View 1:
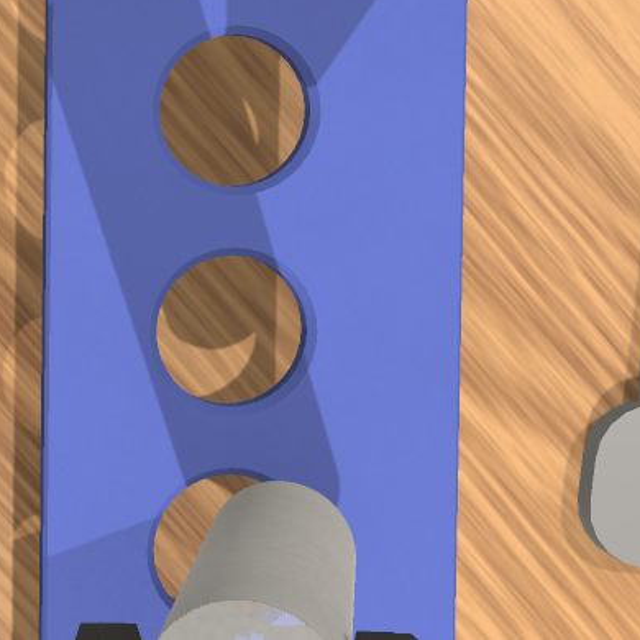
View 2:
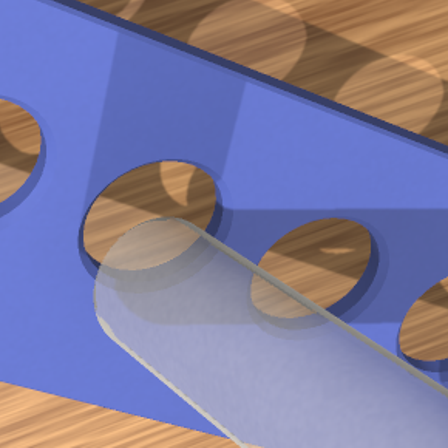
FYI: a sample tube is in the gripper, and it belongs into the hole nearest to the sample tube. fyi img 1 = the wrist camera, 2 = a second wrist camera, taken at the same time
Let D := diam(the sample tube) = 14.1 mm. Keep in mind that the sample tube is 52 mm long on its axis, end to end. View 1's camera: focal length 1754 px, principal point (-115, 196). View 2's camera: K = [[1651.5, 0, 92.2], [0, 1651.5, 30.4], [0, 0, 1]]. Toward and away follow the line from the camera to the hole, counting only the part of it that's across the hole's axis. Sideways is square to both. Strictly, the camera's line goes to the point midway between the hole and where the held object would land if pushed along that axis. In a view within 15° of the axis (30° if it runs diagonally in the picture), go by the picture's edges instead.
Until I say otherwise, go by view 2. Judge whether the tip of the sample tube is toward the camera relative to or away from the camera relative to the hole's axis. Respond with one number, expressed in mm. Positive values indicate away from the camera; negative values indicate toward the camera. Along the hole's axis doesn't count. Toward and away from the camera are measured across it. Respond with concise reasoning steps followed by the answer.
View 2: tip at (151, 280), hole at (156, 227)
View 1: tip at (281, 551), hole at (230, 551)
Let g be the gap along the axis, d the offset away from view 2's camera, and s the offset to the right in view 2
s ≈ -3.0 mm
In view 2 it looks 4.3 mm out along the axis: 0.67 g + 0.74 d + 0.01 s = 4.3
In view 1 it looks 3.5 mm across the axis (right is positive): 0.99 d - 0.16 s = 3.5
Solving: g = 3.1 mm, d = 3.1 mm
Answer: +3.1

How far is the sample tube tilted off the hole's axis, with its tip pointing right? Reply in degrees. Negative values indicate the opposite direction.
-15

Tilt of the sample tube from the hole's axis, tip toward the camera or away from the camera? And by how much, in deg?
away, 9°
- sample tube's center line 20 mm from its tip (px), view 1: (269, 597)
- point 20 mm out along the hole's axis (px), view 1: (284, 605)
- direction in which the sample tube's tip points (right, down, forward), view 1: [0.27, -0.01, 0.96]
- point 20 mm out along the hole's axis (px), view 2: (227, 355)
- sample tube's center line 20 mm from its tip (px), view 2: (257, 359)
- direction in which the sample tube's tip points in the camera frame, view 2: [-0.45, -0.23, 0.86]
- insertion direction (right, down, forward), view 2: [-0.29, -0.49, 0.82]
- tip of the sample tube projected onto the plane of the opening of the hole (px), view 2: (141, 261)
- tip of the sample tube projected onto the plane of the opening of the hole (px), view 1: (272, 543)
